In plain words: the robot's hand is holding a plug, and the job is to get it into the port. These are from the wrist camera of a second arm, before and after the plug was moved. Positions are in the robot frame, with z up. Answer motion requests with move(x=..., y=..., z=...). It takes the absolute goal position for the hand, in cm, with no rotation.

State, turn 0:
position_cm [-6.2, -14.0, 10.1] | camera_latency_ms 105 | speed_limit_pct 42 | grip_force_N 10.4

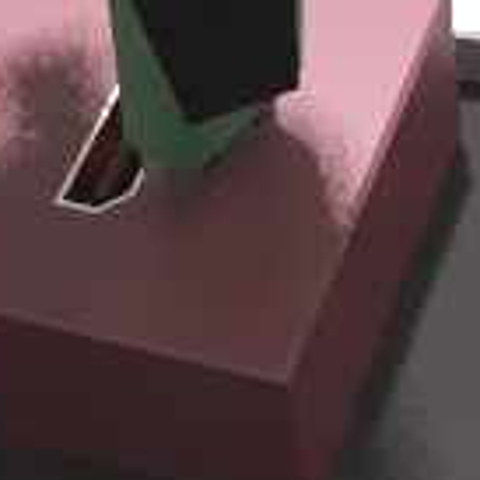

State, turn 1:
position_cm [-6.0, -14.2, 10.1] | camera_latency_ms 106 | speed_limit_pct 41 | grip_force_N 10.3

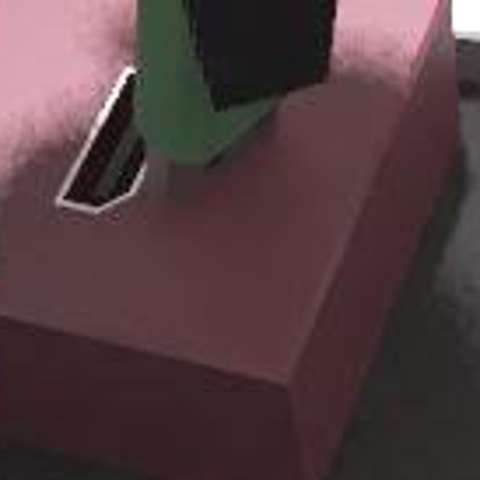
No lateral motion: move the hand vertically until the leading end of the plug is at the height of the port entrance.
move(x=-6.0, y=-14.2, z=10.0)
